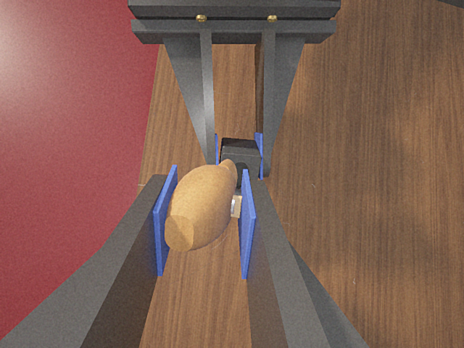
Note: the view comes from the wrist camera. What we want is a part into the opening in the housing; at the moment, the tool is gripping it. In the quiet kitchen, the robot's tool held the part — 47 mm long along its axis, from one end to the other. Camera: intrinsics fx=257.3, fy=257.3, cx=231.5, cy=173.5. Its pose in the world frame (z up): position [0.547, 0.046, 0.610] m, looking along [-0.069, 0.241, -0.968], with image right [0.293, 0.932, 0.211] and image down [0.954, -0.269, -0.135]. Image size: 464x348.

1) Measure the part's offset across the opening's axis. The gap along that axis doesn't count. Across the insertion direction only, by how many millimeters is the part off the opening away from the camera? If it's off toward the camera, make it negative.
-16.1 mm
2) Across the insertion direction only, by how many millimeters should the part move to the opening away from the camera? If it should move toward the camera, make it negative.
+16.1 mm
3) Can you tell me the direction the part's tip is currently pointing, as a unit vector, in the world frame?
[-0.25, 0.51, -0.82]
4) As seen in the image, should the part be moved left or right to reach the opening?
Right
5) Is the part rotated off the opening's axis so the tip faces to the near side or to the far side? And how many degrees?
14° to the far side
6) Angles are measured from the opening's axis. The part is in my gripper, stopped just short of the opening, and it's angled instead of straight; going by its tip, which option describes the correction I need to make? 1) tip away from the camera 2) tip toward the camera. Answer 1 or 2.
2
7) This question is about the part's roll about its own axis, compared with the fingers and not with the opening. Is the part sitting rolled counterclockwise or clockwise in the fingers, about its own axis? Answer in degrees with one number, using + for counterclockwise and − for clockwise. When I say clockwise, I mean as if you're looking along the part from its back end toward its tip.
-1
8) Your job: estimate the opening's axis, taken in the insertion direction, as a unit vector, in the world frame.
[-0.53, 0.30, -0.79]
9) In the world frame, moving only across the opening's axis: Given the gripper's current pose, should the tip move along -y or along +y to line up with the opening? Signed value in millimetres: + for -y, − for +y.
-4.7
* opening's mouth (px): x=239, y=178
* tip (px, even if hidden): x=227, y=177
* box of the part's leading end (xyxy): [217, 159, 237, 194]
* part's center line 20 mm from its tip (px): x=212, y=194
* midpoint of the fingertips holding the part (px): x=209, y=194
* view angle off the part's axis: 22°
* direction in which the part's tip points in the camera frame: [0.23, -0.27, 0.94]
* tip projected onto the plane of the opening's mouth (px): x=225, y=151
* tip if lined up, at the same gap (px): x=243, y=208
